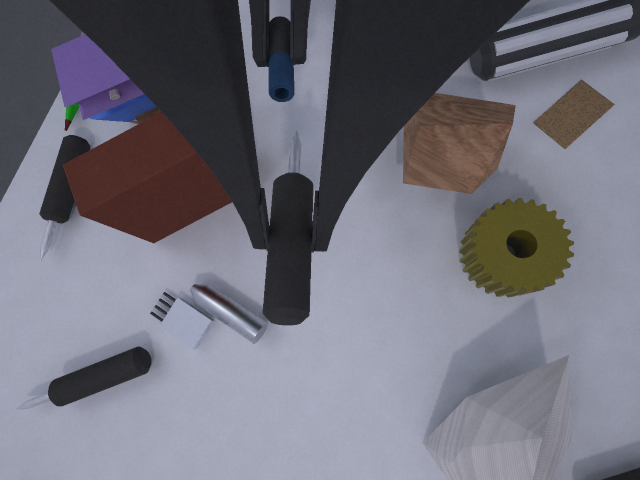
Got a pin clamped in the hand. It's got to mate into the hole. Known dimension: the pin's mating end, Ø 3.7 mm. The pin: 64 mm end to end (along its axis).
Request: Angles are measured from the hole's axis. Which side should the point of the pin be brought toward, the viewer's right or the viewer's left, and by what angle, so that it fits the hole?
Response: The viewer's left, 4°
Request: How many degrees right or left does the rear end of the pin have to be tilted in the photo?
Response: 4° right.
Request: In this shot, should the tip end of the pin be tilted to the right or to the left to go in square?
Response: It should be tilted to the left.
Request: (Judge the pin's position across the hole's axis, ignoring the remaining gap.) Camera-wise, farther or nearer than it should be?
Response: Farther
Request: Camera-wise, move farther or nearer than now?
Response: Nearer
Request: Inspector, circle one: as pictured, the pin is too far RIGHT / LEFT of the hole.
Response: Right
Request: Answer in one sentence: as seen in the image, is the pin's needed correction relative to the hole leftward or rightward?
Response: Its needed correction is leftward.
